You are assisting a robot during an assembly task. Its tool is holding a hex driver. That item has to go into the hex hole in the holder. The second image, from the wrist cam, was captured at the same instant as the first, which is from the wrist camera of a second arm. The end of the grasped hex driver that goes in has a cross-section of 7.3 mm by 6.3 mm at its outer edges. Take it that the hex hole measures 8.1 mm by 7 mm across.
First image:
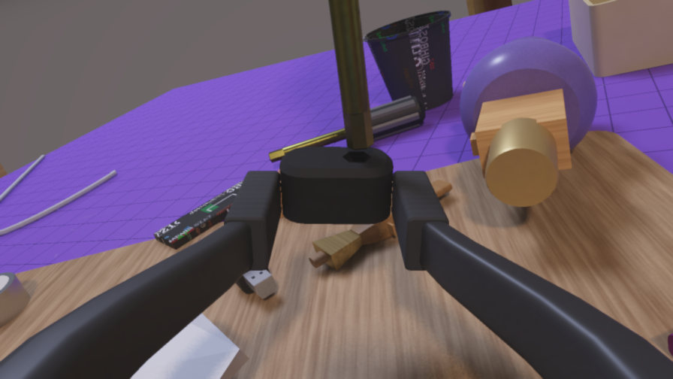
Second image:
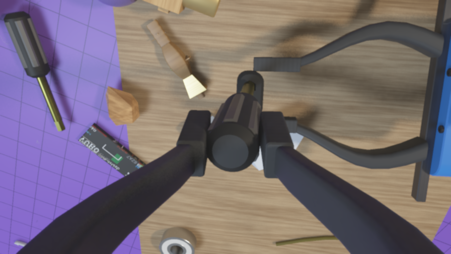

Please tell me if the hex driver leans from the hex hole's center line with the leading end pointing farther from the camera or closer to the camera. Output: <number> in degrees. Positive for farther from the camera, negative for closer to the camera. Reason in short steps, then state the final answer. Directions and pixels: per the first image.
If it were straight, the hex driver would be seen about 66° from end-on
It's seen about 72° from end-on
Its rear end leans 72 - 66 = 6° farther from the camera, so its leading end points closer to the camera
=> -6
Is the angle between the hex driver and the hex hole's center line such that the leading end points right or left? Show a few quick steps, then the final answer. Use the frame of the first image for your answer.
Leading end at (360, 146)
30 mm back along its center line: (347, 30)
If it were straight, that would be at (363, 31)
The difference has a component of 16.4 px left
At about 4.11 px/mm, that's 16.4 / 4.11 = 4.0 mm
Its rear end leans asin(4.0 / 30) = 8° that way, so its leading end points right
=> right
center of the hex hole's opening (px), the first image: (356, 157)
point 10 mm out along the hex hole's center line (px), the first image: (357, 122)
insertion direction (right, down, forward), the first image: [0.00, 0.88, 0.48]
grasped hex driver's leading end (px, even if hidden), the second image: (249, 85)
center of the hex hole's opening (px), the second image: (250, 87)
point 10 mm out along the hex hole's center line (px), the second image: (251, 88)
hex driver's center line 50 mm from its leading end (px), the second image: (242, 108)
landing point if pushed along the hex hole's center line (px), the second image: (249, 85)
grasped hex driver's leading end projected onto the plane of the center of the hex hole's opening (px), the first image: (360, 155)
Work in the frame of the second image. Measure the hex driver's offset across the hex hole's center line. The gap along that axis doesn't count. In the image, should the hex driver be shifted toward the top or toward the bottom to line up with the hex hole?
Toward the bottom
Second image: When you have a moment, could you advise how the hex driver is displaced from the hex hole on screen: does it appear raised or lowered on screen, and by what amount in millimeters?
Raised, 1.0 mm
